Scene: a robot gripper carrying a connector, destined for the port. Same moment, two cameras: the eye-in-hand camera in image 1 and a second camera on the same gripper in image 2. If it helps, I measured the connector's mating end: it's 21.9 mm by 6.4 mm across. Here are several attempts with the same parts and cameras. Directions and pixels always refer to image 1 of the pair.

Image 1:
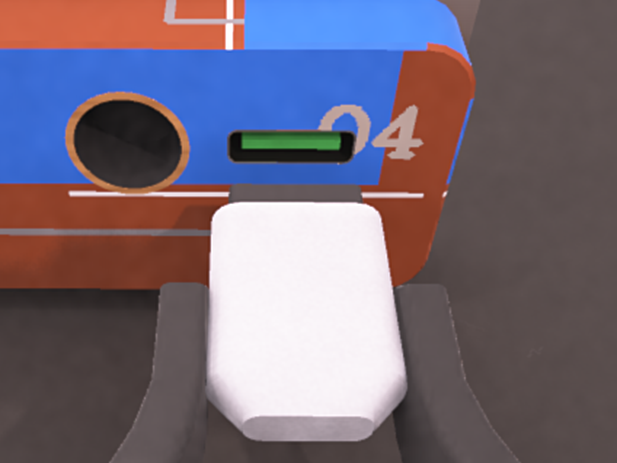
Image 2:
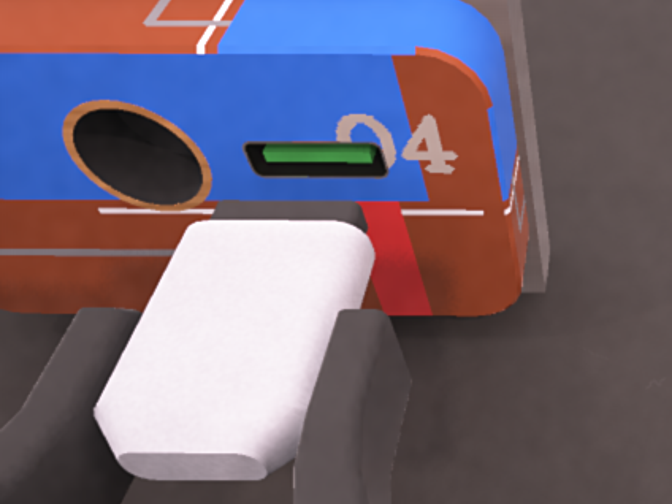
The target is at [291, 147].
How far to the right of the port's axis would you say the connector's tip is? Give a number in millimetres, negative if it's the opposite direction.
0.0
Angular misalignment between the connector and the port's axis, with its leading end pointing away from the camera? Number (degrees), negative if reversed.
0
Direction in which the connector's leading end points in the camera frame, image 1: [0.01, -0.79, 0.61]
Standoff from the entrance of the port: 13.6 mm

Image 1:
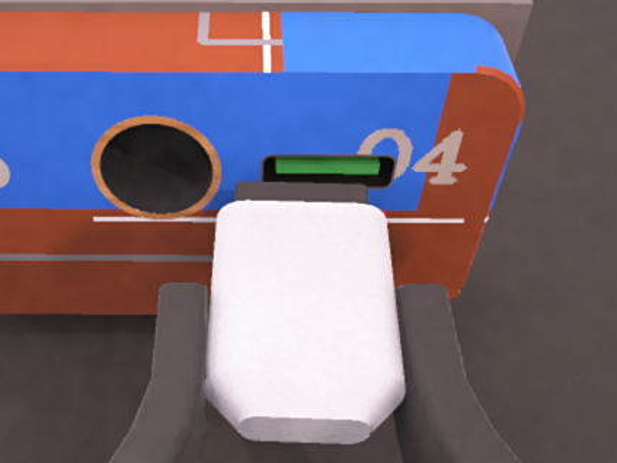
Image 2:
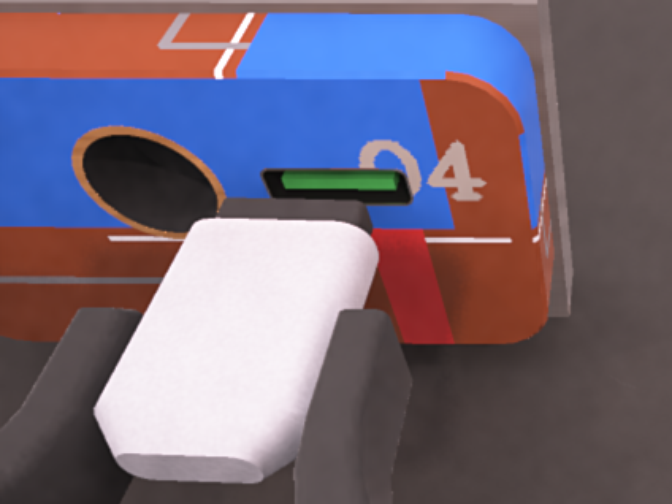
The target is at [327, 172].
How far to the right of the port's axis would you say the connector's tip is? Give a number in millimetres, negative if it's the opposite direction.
-4.9
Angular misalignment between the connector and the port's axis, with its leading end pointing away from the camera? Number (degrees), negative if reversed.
-1
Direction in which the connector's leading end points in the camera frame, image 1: [0.04, -0.80, 0.60]
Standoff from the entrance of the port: 5.2 mm

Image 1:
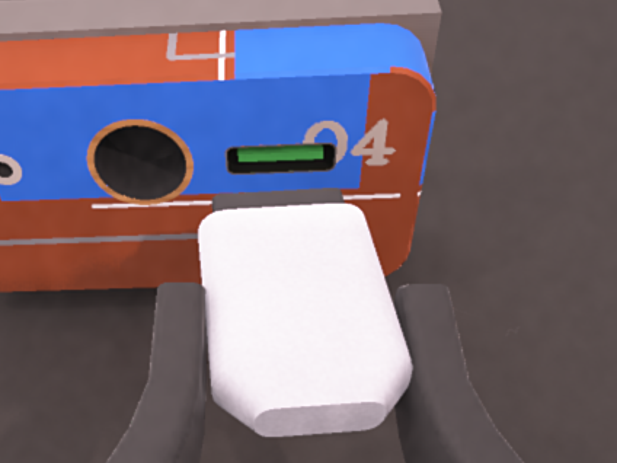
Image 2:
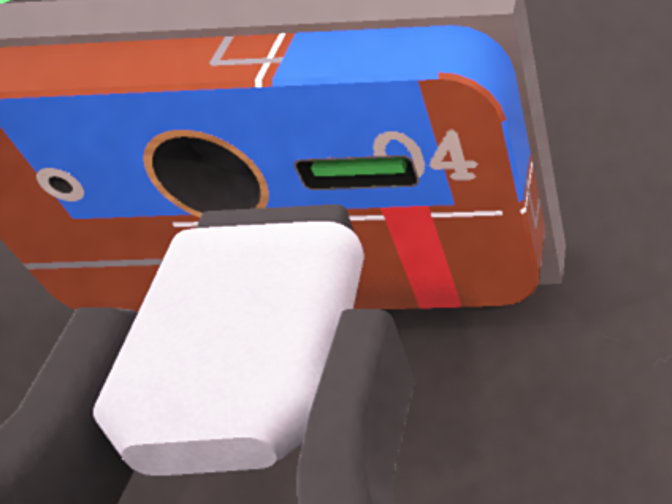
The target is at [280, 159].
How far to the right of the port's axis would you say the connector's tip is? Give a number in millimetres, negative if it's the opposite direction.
-1.1
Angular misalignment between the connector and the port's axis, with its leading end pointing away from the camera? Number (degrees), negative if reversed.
4
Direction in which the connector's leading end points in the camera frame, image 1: [-0.09, -0.74, 0.67]
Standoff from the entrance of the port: 28.9 mm
